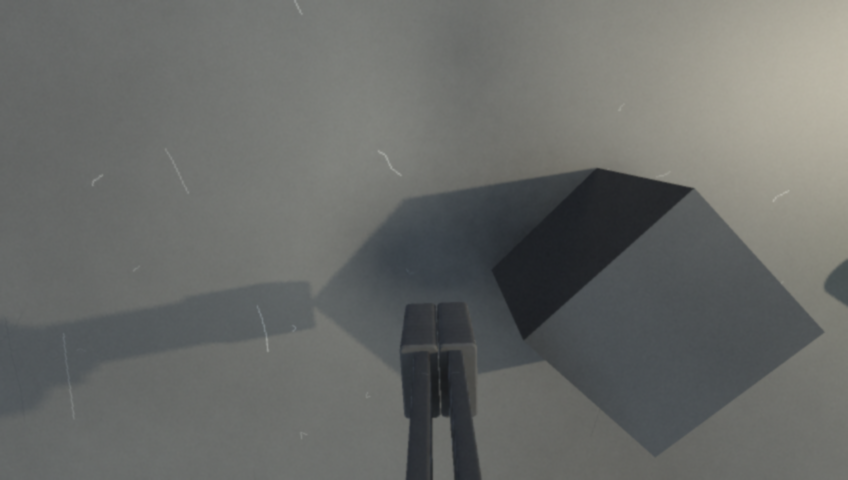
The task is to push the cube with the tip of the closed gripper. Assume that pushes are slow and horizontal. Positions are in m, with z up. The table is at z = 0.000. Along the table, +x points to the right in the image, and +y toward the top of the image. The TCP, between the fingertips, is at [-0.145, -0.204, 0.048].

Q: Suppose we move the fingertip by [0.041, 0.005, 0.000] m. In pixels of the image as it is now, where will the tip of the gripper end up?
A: [568, 319]

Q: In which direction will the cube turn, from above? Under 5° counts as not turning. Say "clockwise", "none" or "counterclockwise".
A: none

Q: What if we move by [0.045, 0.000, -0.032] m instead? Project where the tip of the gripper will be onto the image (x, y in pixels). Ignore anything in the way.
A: [547, 294]

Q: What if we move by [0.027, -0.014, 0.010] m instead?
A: [525, 392]
